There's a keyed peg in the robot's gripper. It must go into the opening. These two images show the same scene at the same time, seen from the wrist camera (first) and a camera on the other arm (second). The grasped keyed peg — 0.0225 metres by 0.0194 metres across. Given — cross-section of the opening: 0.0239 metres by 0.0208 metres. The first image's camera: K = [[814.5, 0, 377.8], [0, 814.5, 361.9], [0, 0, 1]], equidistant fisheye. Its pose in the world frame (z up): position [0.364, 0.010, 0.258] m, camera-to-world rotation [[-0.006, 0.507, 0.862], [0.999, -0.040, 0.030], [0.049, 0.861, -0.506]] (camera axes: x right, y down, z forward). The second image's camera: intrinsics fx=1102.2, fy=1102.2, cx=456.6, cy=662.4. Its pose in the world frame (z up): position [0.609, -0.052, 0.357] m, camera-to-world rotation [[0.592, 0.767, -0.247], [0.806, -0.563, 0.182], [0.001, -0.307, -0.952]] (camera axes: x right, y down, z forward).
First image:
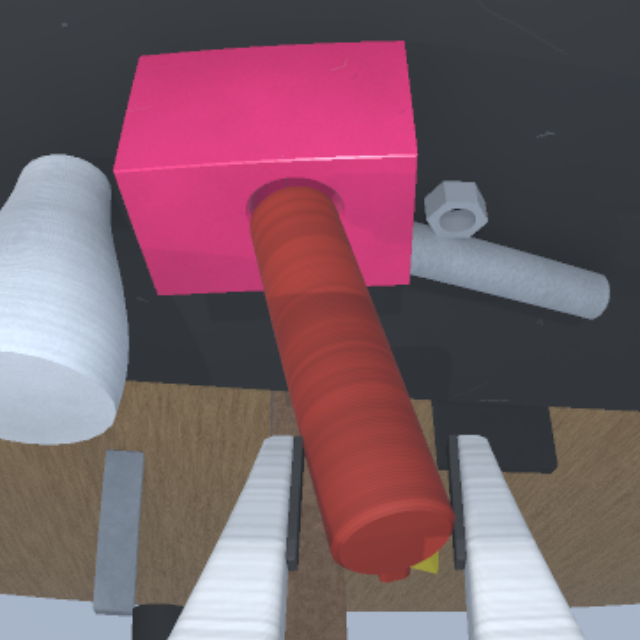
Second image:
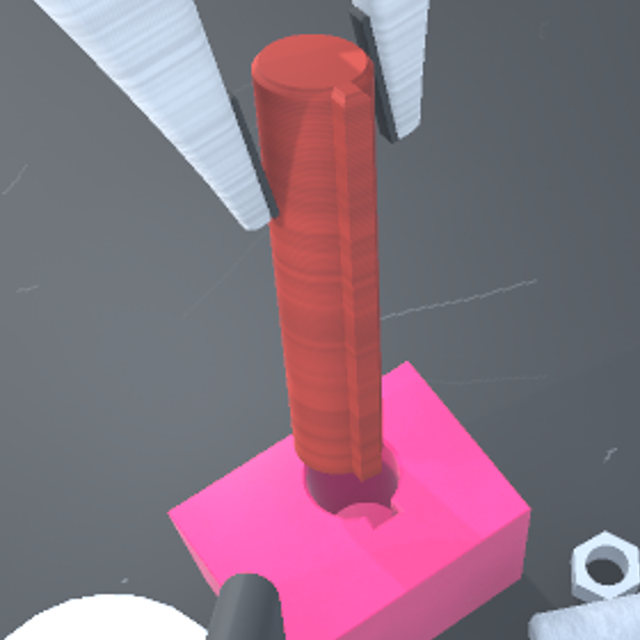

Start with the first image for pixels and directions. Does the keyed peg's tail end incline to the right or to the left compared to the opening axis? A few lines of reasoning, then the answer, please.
Leading end at (293, 221)
50 mm back along its center line: (345, 387)
If it were straight, that would be at (291, 430)
The difference has a component of 52.6 px to the right
At about 5.62 px/mm, that's 52.6 / 5.62 = 9.4 mm
Its tail end leans asin(9.4 / 50) = 11° that way, so its leading end points to the left
Final answer: Right
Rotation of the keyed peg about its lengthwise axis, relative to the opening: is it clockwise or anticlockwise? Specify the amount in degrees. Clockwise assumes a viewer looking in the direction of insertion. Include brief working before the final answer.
Across its leading end, its midline runs from (254, 228) to (331, 213)
Matched to the opening, that would run from (254, 228) to (331, 213)
So it's rolled about 0°
Final answer: 0°
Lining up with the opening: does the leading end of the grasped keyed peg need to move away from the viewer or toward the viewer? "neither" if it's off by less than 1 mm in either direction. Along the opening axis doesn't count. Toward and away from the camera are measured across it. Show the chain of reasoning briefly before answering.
The first image: leading end at (293, 221), opening at (295, 211)
The second image: leading end at (339, 446), opening at (352, 473)
Let g be the gap along the axis, d the offset away from the first image's camera, and s the offset to the right in the first image
s ≈ -0.4 mm
In the first image it looks 2.0 mm out along the axis: 0.75 g + 0.66 d = 2.0
In the second image it looks 6.4 mm out along the axis: 0.47 g - 0.83 d + 0.3 s = 6.4
Solving: g = 6.4 mm, d = -4.2 mm
Final answer: Away
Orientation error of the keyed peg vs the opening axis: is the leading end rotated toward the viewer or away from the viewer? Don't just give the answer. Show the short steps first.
If it were straight, the keyed peg would be seen about 50° from end-on
It's seen about 37° from end-on
Its tail end leans 50 - 37 = 13° toward the viewer, so its leading end points away from the viewer
Final answer: Away
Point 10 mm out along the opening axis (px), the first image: (294, 246)
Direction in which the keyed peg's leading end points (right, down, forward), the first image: [-0.26, -0.70, 0.67]
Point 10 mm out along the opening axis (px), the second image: (348, 452)
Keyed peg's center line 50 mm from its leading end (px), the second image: (325, 242)
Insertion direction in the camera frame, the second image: [0.00, 0.31, 0.95]
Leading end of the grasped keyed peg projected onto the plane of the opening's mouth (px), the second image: (342, 460)
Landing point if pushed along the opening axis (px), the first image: (293, 199)
